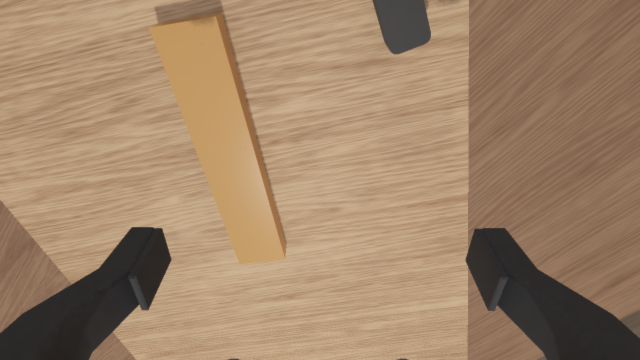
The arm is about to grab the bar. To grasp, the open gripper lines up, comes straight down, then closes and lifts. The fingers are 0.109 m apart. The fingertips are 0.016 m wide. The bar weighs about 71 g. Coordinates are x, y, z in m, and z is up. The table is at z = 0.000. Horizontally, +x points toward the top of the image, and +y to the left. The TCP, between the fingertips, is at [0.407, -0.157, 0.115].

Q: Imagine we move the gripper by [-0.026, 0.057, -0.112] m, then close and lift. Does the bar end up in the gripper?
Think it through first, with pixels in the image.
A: Open fingertips: [148, 155] and [315, 155]
Their height above the table: 0.003 m
Way in: clear.
The fingers overlap it by 0.010 m from their tips.
Width at the pads: 0.037 m
Once gripped, the pads press on it about 10° from head-on.
Weight: about 71 g
Center of mass: [232, 160], 0.001 m horizontally from the middle of where it's gripped
The pads can hold that.
Answer: Yes.

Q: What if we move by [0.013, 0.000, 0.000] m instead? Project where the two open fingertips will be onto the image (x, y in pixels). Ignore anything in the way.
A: [159, 215] and [477, 215]

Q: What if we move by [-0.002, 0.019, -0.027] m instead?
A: [144, 202] and [401, 203]

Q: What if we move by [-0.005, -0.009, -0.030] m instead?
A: [213, 205] and [463, 205]

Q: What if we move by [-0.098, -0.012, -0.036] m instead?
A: [246, 326] and [431, 326]
